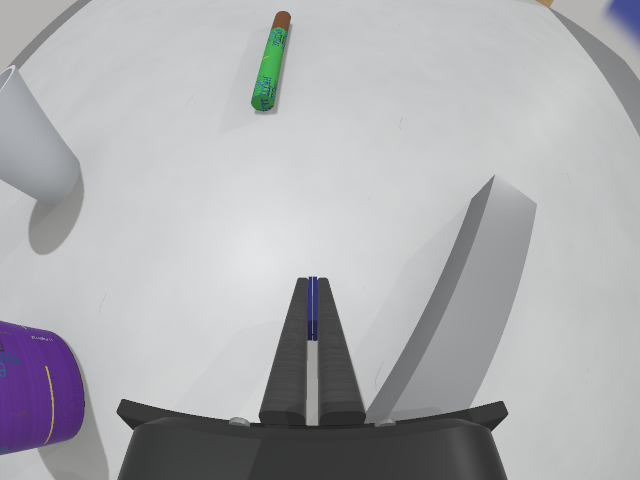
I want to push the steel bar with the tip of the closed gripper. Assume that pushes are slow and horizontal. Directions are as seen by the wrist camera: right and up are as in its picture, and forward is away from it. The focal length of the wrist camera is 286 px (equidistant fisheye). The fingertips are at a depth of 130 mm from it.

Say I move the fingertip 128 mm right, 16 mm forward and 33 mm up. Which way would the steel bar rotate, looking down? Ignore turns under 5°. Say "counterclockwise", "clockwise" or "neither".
clockwise
